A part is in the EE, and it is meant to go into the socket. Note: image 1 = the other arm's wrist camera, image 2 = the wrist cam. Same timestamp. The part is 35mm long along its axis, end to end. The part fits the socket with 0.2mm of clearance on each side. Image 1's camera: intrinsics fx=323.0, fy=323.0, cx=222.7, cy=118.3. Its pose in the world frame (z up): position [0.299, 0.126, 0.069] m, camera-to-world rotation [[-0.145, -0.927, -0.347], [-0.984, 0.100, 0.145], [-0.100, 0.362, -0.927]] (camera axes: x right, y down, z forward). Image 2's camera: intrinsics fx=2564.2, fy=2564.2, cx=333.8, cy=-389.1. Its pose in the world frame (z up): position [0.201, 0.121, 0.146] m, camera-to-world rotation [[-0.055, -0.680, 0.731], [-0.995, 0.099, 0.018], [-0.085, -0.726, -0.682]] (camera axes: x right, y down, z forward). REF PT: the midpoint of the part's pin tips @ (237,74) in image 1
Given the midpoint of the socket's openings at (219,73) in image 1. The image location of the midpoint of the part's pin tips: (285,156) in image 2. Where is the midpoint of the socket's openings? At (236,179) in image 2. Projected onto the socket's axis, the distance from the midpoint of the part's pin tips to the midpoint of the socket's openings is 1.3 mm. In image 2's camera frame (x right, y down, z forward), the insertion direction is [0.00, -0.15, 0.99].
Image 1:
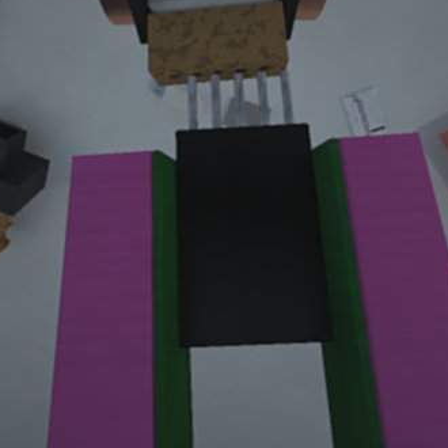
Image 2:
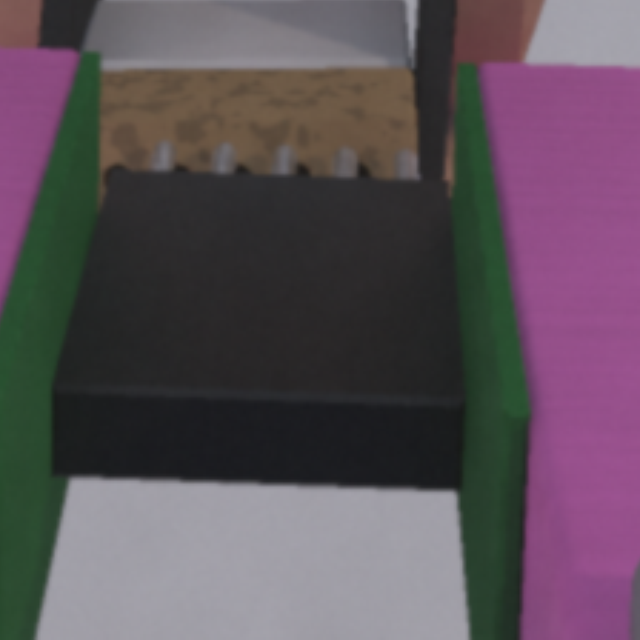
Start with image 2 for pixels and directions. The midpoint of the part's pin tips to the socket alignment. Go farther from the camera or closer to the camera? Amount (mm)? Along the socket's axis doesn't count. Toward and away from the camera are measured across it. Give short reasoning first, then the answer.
Image 2: tip at (285,156), socket at (236,179)
Image 1: tip at (237,74), socket at (219,73)
Let g be the gap along the axis, d the offset away from image 2's camera, and s the offset to the right in image 2
s ≈ 2.7 mm
In image 2 it looks -1.6 mm out along the axis: 0.36 g + 0.93 d - 0.02 s = -1.6
In image 1 it looks 0.4 mm out along the axis: 0.93 g + 0.37 d + 0.01 s = 0.4
Solving: g = 1.3 mm, d = -2.1 mm
Answer: farther, 2.1 mm

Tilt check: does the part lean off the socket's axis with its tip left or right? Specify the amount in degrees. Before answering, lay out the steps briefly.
Tip at (285,156)
30 mm back along its center line: (262,387)
If it were straight, that would be at (271,388)
The difference has a component of 9.0 px left
At about 21.43 px/mm, that's 9.0 / 21.43 = 0.4 mm
Its rear end leans asin(0.4 / 30) = 1° that way, so its tip points right
Answer: right, 1 deg

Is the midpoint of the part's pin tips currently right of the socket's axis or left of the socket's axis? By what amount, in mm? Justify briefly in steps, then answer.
Tip at (285,156), socket at (236,179)
Gap along the axis ≈ 1.3 mm
Pushed straight in, it lands at (285,148)
Its miss has a component of 46.1 px right
Scale that way ≈ 17.01 px/mm
Offset = 46.1 / 17.01 = 2.7 mm
Answer: right, 2.7 mm

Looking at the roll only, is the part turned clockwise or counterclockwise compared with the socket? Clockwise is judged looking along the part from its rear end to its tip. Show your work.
Across its tip, its midline runs from (153,151) to (416,160)
Matched to the socket, that would run from (153,156) to (416,155)
So it's rolled about 2° clockwise
Answer: clockwise
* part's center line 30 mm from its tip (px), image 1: (251,291)
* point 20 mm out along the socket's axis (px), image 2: (220,324)
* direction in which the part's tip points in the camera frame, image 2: [0.02, -0.15, 0.99]
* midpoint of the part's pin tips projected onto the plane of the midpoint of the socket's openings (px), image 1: (237,67)

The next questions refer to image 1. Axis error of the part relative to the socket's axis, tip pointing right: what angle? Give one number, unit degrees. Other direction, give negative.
1
